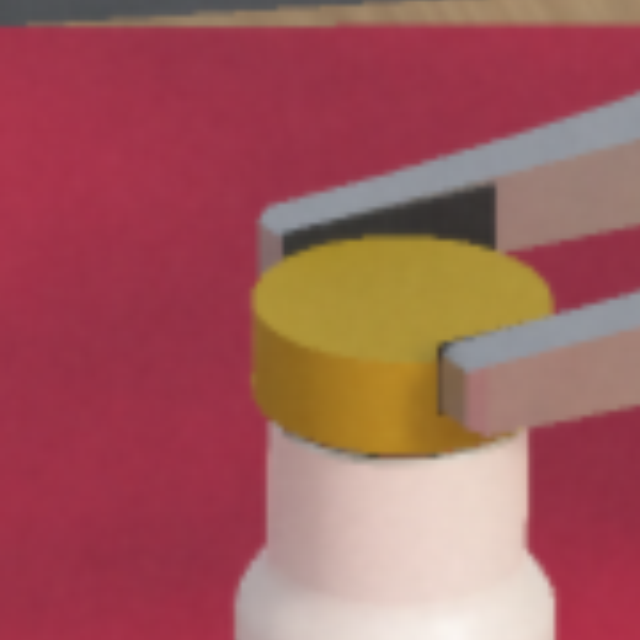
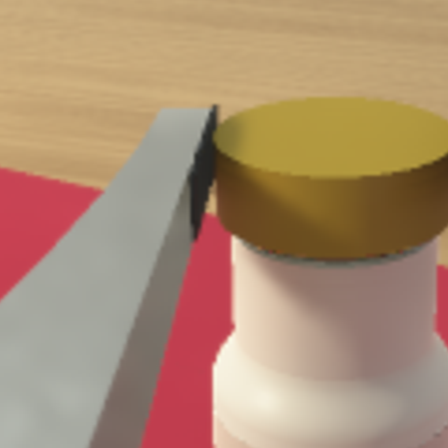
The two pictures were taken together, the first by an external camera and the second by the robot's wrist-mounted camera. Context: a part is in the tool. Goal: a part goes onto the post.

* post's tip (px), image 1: (398, 404)
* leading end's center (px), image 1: (400, 390)
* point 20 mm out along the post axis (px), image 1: (401, 242)
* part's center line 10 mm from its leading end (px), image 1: (401, 309)
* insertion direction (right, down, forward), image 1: [-0.02, 0.96, 0.28]
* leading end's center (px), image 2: (335, 209)
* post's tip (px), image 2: (335, 219)
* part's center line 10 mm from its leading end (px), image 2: (335, 143)
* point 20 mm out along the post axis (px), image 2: (335, 85)
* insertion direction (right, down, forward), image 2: [0.00, 0.94, 0.35]
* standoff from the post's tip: 1.6 mm
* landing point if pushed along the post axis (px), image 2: (335, 219)
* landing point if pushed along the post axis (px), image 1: (400, 403)
